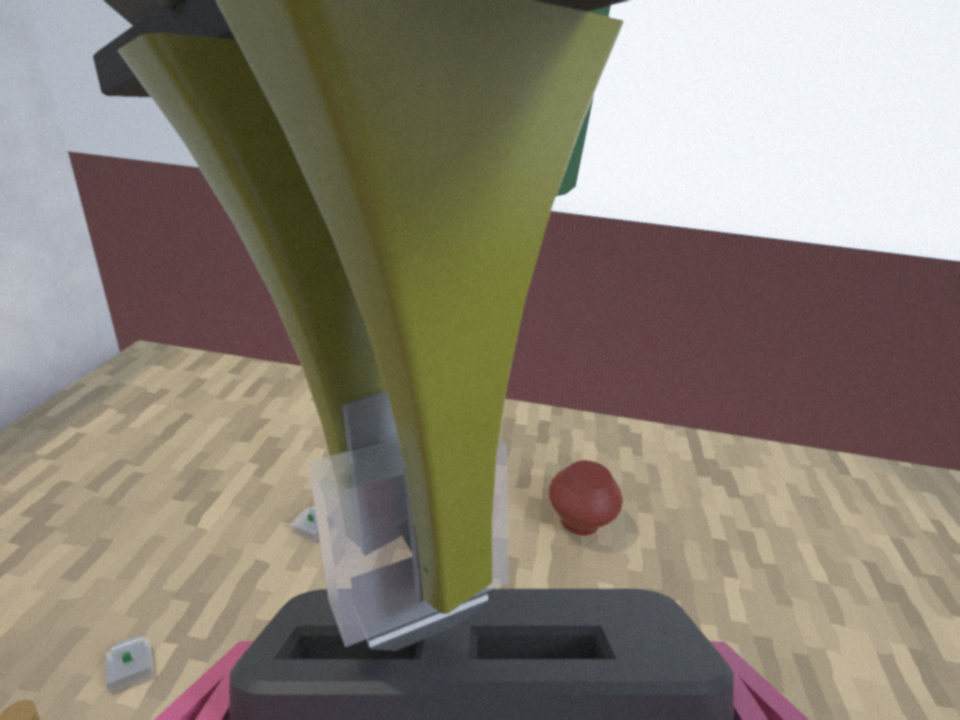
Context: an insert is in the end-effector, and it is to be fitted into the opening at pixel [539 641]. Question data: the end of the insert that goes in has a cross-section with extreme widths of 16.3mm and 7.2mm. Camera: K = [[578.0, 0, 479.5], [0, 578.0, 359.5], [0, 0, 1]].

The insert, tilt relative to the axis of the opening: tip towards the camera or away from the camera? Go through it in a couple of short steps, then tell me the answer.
If it were straight, the insert would be seen about 66° from end-on
It's seen about 46° from end-on
Its rear end leans 66 - 46 = 20° towards the camera, so its tip points away from the camera
=> Away
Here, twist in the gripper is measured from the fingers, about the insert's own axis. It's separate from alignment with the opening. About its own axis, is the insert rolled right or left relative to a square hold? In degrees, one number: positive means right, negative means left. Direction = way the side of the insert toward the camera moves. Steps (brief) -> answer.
Across its tip, its midline runs from (390, 639) to (454, 614)
Square in the fingers, that would run from (395, 645) to (449, 608)
So it's rolled about 16° left
=> -16
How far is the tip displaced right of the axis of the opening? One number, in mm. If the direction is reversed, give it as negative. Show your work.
Tip at (423, 626), opening at (539, 641)
Gap along the axis ≈ 1.6 mm
Pushed straight in, it lands at (423, 638)
Its miss has a component of 116.2 px left
Scale that way ≈ 7.39 px/mm
Offset = 116.2 / 7.39 = 15.7 mm
=> -15.7
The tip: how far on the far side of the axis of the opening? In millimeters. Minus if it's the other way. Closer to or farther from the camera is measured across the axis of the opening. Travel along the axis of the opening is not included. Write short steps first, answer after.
Tip at (423, 626), opening at (539, 641)
Gap along the axis ≈ 1.6 mm
Pushed straight in, it lands at (423, 638)
Its miss has a component of 3.4 px away from the camera
Scale that way ≈ 3.52 px/mm
Offset = 3.4 / 3.52 = 1.0 mm
=> 1.0
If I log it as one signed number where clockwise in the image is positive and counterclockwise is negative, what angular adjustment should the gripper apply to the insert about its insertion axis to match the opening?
27°
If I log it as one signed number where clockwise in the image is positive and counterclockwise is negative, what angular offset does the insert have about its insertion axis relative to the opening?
-27°
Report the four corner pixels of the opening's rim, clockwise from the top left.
(477, 628), (595, 628), (607, 655), (477, 655)
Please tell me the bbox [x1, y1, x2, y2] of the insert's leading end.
[385, 604, 460, 650]
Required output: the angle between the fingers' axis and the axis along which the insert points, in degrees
1
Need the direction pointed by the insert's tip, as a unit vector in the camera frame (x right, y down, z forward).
[0.03, 0.94, 0.34]
